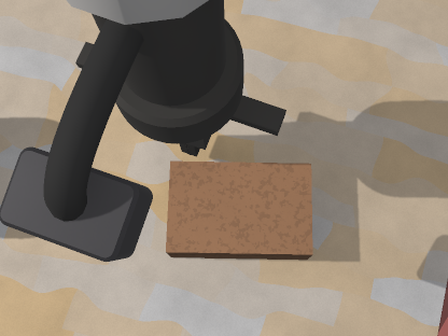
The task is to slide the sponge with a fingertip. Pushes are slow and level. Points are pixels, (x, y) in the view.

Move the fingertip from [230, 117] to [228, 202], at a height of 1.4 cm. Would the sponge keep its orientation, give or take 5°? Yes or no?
No
